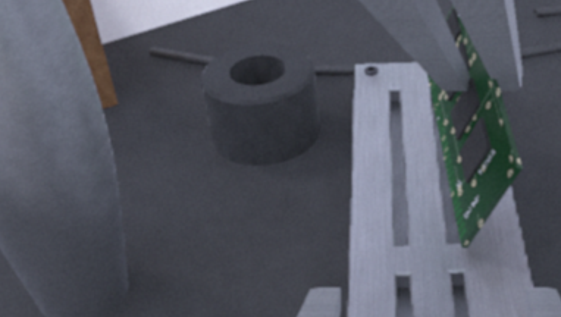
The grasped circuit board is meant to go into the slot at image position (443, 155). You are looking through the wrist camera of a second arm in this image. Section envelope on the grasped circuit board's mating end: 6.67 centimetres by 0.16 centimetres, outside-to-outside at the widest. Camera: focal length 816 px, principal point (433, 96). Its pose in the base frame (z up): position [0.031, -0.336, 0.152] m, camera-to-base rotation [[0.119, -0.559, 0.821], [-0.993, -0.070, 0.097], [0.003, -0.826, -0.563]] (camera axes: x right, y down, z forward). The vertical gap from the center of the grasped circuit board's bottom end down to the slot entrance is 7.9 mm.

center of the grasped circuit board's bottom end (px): (443, 145)
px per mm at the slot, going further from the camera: 2.2
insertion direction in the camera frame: [0.00, 0.83, 0.56]
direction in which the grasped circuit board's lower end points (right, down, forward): [-0.38, 0.69, 0.61]
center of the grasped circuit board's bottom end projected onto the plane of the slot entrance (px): (442, 168)
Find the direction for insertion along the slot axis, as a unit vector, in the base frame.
[0.00, 0.00, -1.00]
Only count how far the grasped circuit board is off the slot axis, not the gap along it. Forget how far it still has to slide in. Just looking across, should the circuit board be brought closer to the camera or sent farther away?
farther away
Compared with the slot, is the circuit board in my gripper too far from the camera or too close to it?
It's too close to the camera.
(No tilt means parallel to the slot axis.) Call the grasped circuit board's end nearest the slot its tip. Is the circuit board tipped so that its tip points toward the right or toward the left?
Its tip points toward the left.
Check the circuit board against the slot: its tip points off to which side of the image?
Left
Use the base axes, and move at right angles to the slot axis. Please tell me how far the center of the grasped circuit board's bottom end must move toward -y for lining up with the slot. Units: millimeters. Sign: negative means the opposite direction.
-0.5
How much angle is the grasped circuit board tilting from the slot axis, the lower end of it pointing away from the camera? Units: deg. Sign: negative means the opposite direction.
7
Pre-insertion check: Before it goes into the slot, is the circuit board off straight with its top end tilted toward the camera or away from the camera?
Its top end is tilted 7° toward the camera.
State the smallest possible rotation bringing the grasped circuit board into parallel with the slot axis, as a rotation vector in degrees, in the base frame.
[-23, 4, 0]
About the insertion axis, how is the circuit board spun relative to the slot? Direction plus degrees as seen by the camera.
CCW 6°
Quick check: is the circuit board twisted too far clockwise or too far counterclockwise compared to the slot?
counterclockwise
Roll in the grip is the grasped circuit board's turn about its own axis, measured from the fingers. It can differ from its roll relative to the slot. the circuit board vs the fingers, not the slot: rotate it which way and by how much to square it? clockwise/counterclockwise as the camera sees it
clockwise, 23°
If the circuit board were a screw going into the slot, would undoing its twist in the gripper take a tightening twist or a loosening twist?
It would take a tightening twist of 23 degrees.
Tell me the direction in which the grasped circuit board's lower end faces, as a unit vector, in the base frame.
[0.07, 0.38, -0.92]
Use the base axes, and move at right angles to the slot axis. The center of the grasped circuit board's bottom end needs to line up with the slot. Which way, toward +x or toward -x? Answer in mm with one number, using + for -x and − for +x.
-5.5
